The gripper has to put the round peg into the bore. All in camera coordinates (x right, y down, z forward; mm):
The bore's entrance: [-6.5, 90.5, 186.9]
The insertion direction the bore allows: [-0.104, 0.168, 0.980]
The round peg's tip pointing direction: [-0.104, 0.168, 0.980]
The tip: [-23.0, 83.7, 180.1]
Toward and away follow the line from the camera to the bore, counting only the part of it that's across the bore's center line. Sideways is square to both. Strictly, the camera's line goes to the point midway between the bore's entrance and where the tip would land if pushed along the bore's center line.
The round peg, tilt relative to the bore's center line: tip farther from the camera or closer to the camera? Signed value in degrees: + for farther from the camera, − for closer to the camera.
0

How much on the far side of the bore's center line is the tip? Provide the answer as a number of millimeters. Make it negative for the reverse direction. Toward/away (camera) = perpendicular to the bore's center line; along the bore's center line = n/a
-7.3

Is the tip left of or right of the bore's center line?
Left
